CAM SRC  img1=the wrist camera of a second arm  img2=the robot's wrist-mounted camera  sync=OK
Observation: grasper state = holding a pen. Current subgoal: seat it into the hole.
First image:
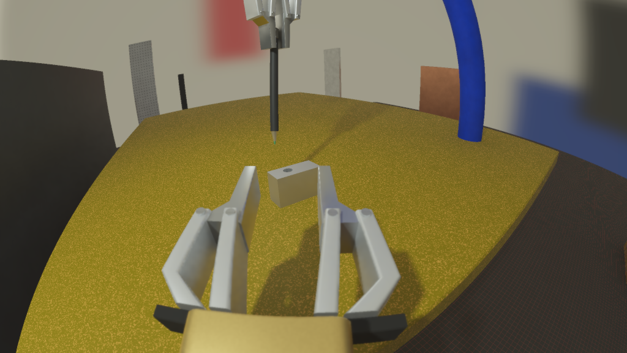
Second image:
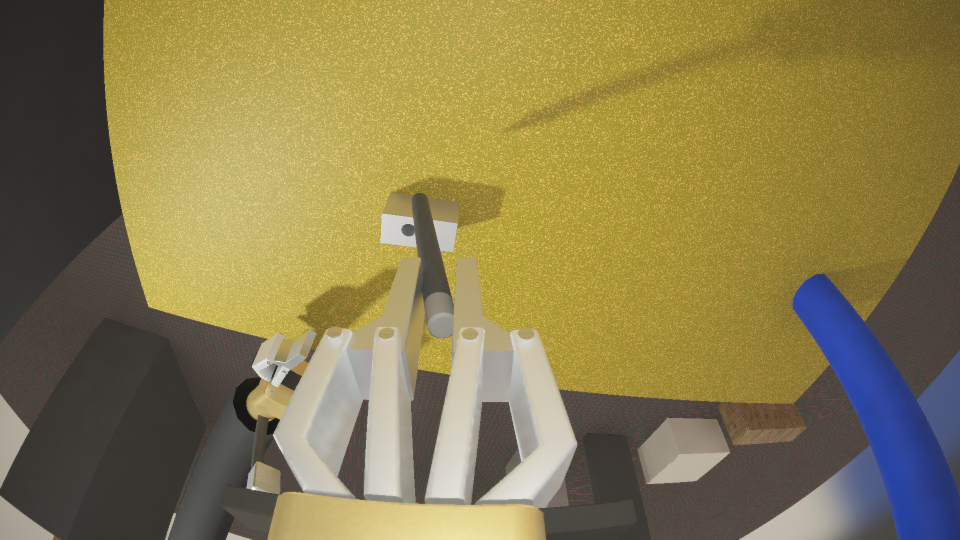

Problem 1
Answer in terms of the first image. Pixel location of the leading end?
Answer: (274, 144)
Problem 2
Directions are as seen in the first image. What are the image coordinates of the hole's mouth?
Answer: (287, 170)
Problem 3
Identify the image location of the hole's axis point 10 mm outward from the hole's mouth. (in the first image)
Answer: (287, 161)
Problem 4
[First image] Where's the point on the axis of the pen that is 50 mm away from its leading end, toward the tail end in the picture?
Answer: (274, 102)
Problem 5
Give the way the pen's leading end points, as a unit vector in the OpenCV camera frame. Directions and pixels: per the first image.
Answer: [0.01, 0.98, 0.20]
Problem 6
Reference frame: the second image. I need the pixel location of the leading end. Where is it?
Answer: (418, 193)
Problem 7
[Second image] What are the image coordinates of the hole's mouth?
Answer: (408, 230)
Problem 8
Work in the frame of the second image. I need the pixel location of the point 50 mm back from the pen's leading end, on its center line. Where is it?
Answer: (423, 221)
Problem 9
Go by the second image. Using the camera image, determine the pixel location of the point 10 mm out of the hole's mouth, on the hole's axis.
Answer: (406, 237)
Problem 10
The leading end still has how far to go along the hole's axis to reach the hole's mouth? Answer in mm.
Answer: 18.7 mm
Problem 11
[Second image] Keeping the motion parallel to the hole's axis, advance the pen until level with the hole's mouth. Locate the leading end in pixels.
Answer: (421, 181)
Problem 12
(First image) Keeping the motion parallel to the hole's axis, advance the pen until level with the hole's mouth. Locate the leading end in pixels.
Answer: (276, 159)
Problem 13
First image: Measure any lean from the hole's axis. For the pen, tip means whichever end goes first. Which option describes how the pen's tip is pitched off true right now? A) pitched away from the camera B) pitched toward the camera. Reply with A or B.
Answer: B
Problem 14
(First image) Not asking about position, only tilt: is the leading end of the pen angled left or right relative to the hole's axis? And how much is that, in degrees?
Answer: Left, 4°
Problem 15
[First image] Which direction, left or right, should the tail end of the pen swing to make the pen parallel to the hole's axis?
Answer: Left
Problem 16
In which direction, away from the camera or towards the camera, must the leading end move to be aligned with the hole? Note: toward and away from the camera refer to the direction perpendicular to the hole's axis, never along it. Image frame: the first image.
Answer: Towards
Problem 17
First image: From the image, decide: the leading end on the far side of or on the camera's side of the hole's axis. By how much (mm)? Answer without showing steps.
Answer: Far side, 37.7 mm
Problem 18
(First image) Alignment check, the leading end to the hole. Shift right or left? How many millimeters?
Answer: Right, 12.0 mm
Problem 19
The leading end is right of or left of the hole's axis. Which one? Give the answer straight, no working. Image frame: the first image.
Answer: Left
